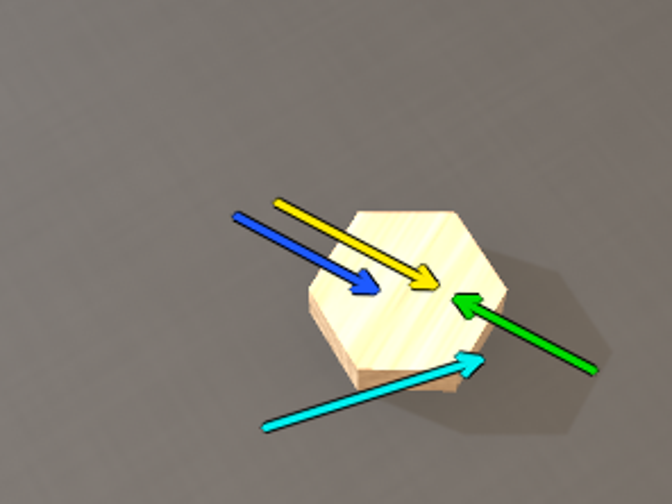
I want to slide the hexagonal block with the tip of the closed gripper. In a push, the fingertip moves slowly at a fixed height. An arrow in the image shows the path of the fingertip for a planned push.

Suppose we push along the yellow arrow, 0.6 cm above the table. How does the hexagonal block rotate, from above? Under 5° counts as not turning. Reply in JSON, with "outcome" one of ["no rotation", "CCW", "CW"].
{"outcome": "CW"}
